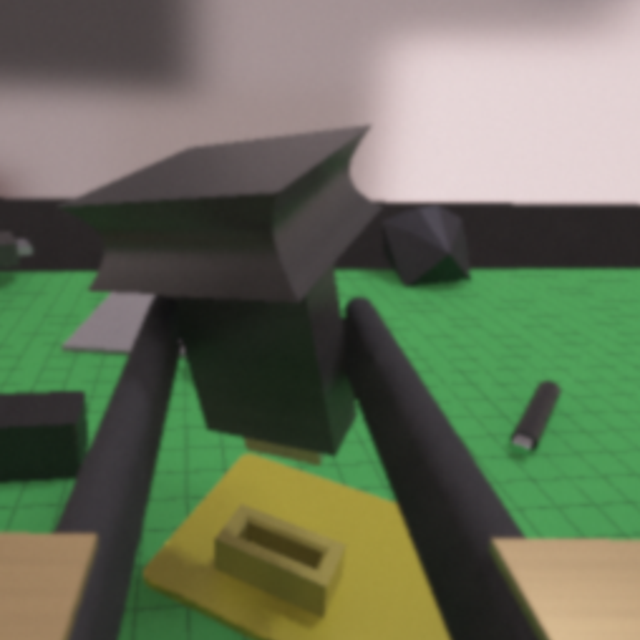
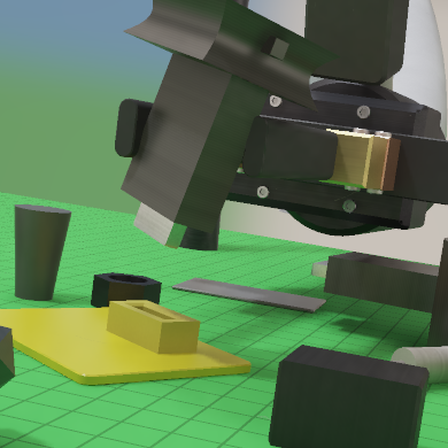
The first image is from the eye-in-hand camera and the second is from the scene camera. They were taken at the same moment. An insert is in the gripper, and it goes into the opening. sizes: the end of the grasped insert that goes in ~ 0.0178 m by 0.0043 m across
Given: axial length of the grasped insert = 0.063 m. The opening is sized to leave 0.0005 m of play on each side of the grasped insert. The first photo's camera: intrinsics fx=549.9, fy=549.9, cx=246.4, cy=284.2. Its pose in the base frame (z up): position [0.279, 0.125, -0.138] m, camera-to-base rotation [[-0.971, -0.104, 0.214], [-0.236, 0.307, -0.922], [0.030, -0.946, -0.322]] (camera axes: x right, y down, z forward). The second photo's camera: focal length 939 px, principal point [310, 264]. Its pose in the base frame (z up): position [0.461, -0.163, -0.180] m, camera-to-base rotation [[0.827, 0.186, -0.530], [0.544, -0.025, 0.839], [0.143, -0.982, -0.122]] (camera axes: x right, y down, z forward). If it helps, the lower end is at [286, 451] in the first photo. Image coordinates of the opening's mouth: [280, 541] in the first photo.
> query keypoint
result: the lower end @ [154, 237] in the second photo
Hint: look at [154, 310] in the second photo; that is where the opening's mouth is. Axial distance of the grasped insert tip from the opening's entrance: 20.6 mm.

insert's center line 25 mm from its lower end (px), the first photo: [264, 351]
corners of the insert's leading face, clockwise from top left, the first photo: [256, 438], [327, 452], [319, 466], [248, 450]
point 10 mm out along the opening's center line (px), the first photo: [282, 504]
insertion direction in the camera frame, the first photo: [-0.03, 0.95, 0.32]
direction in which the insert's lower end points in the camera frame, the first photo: [0.20, 0.90, 0.39]
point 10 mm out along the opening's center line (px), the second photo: [158, 275]
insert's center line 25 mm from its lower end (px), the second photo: [188, 150]
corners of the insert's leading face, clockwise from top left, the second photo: [133, 225], [146, 228], [176, 249], [164, 245]
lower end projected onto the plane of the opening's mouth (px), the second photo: [145, 311]
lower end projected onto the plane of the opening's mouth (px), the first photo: [281, 528]
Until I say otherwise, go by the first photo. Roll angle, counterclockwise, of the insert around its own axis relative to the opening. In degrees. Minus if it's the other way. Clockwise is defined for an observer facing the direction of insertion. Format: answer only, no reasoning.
-2
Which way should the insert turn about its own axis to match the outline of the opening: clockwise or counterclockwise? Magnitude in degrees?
2° counterclockwise
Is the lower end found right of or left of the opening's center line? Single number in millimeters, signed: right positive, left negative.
0
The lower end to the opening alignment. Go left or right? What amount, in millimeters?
0 mm
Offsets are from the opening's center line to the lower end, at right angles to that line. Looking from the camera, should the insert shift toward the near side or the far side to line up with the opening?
Near side
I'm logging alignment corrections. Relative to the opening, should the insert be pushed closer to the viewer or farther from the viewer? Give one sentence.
It should be pushed closer to the viewer.
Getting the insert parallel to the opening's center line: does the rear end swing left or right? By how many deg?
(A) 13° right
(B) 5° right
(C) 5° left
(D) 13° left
A
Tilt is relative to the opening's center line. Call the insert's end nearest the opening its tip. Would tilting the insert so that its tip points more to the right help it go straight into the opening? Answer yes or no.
no
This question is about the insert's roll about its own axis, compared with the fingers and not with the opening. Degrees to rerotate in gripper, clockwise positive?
-30°
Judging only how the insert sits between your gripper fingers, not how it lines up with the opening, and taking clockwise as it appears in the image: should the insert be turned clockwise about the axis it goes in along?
No
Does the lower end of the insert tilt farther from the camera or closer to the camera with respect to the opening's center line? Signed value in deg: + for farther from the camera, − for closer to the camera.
+6
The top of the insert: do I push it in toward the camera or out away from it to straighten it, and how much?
Out away from the camera, 6 degrees
